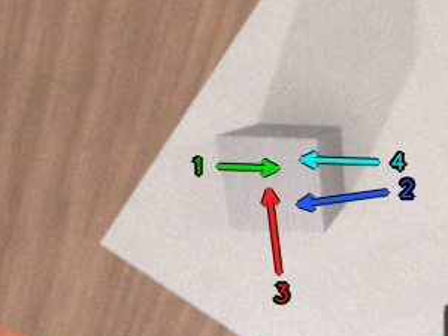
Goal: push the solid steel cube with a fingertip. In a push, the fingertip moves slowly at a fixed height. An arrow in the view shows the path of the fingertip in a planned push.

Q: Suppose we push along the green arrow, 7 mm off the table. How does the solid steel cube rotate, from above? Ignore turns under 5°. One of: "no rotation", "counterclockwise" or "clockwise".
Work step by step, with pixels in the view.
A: The push goes from (219, 166) to (276, 168).
In the view, it goes mostly right.
The center of mass is at (289, 175). Projected to the push's height, it's at (299, 168).
The push's line passes through the center of mass.
Pushing right, through the center of mass, slides it with almost no turn.
Answer: no rotation
